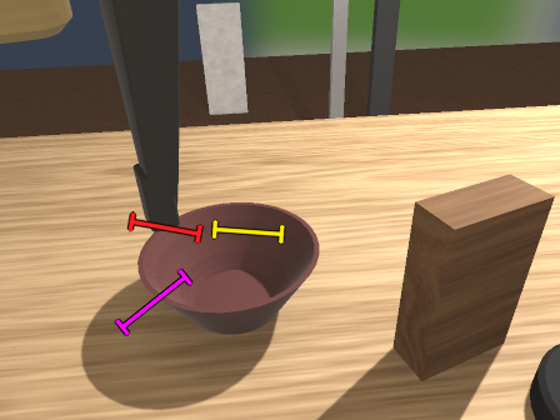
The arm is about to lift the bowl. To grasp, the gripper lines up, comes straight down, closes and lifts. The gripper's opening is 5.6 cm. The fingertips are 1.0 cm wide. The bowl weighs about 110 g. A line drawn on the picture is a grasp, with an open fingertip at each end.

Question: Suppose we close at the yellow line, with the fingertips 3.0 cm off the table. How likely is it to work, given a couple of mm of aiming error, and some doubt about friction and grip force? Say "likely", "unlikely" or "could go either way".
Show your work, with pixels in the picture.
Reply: Open fingertips: (214, 229) and (281, 234)
Way in: a finger hits the bowl at (283, 210).
Answer: unlikely
